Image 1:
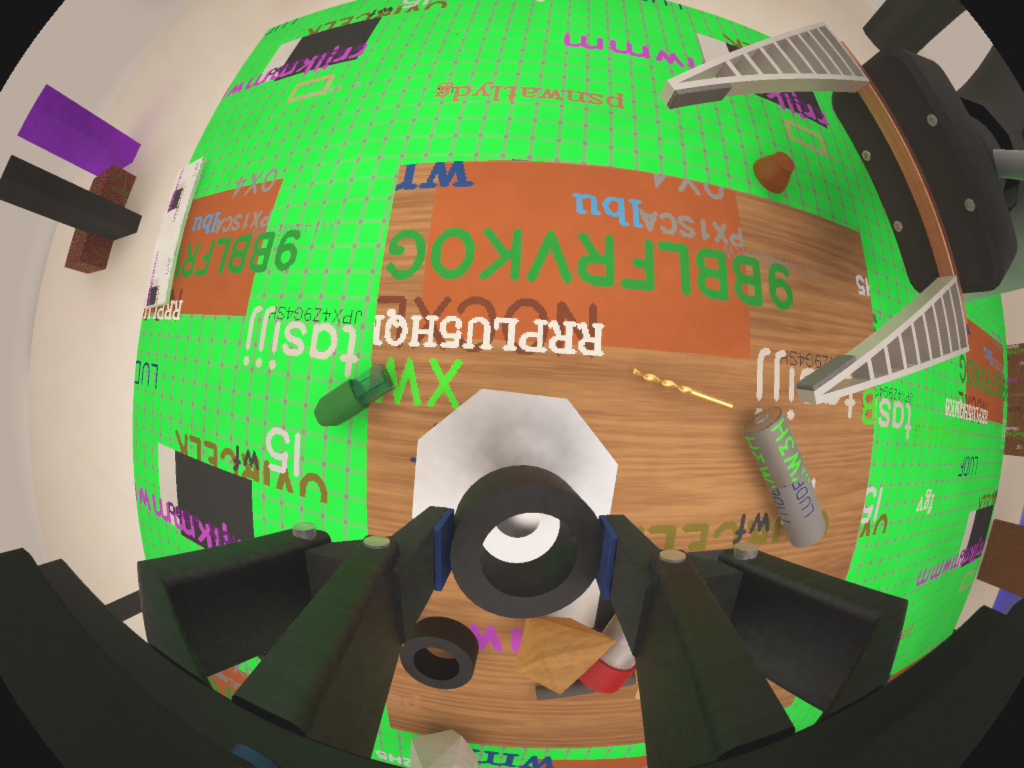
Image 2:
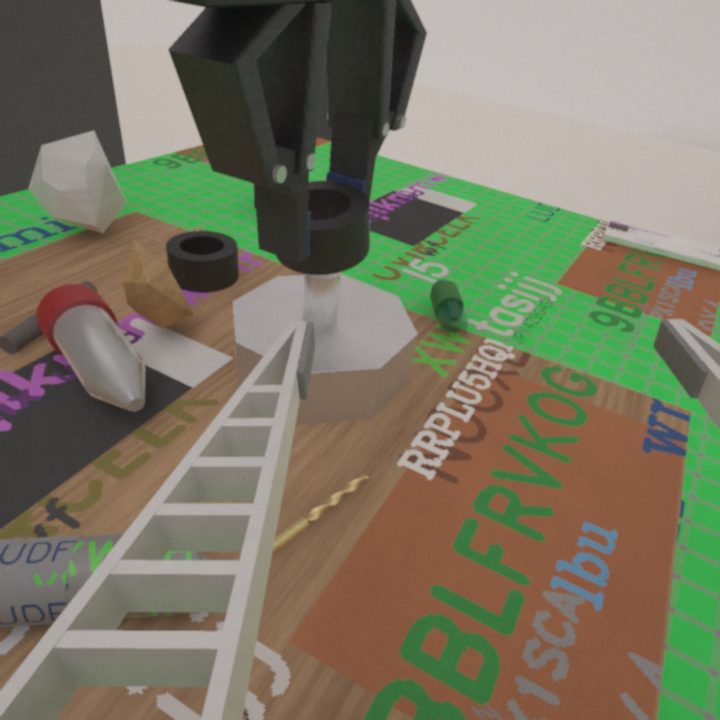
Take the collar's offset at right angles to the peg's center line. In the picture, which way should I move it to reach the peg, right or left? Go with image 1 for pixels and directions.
left
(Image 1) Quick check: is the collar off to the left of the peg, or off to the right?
It's off to the right.
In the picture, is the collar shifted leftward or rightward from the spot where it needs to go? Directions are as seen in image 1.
It's shifted rightward.
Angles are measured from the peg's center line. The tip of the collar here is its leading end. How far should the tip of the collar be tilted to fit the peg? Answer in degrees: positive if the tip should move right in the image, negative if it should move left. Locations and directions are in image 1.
+10°
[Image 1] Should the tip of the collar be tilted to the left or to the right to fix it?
The tip should be tilted to the right.
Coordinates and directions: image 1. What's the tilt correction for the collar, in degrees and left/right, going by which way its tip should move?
10° right
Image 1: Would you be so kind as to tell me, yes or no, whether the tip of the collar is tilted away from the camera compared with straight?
No
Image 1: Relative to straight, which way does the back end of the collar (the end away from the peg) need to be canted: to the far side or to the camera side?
Camera side
